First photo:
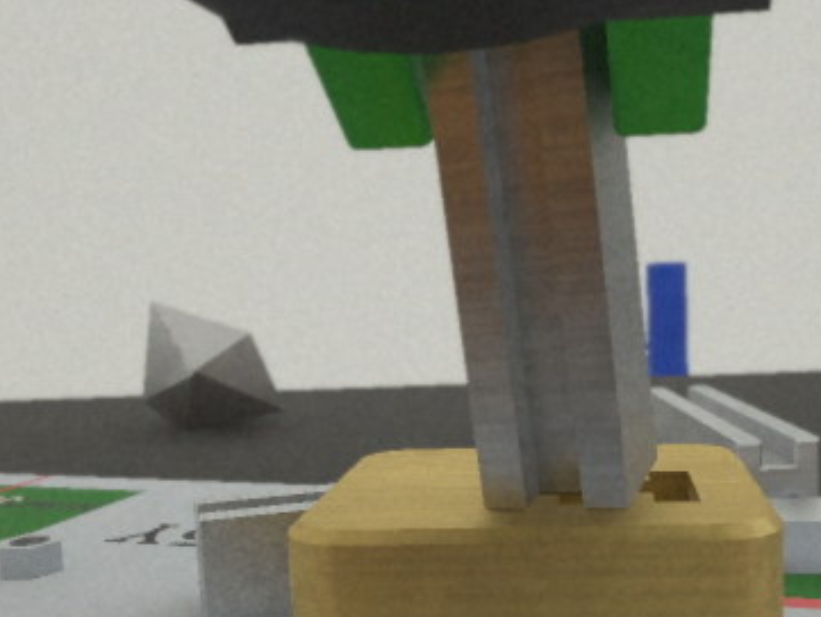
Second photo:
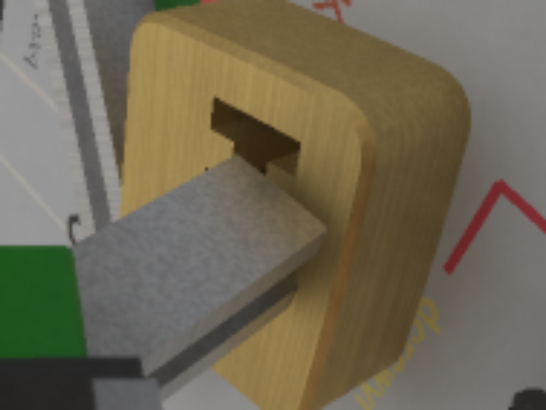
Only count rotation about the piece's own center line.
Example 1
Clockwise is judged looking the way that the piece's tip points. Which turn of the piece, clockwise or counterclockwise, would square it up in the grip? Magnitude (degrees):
counterclockwise, 11°
